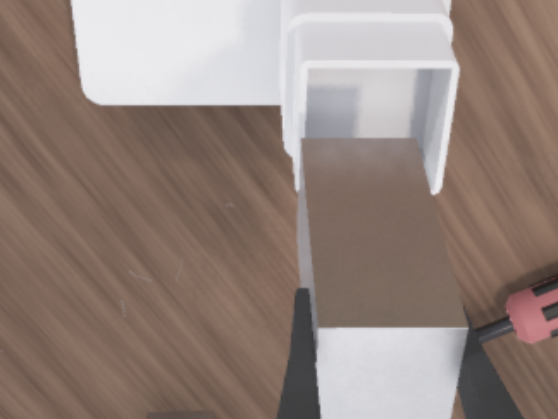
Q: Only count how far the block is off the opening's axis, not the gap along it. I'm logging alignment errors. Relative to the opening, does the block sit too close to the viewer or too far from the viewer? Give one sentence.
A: It sits too far from the viewer.

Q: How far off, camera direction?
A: 2.6 mm too far from the camera.

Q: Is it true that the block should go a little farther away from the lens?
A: No

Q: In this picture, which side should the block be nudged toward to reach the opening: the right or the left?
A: It should be nudged toward the right.

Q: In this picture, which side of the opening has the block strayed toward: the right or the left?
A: It has strayed toward the left.

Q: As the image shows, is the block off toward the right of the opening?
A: No
